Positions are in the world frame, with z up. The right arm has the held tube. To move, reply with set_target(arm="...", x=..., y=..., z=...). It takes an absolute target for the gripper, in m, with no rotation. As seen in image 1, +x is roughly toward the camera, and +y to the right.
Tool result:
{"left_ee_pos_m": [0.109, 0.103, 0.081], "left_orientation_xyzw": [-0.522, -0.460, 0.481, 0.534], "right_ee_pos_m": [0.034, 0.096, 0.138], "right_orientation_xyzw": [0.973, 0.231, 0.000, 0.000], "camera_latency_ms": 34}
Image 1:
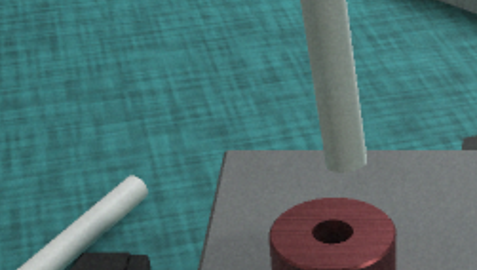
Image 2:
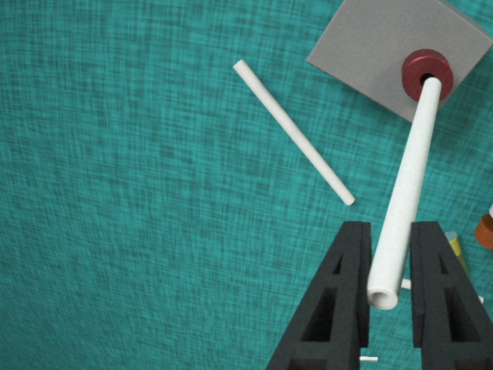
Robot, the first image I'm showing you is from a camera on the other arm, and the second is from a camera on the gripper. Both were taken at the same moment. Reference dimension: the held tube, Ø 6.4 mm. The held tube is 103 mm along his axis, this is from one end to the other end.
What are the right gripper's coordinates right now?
[0.034, 0.096, 0.138]

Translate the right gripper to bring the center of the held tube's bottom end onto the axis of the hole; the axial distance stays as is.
set_target(arm="right", x=0.034, y=0.093, z=0.138)

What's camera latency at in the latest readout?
34 ms
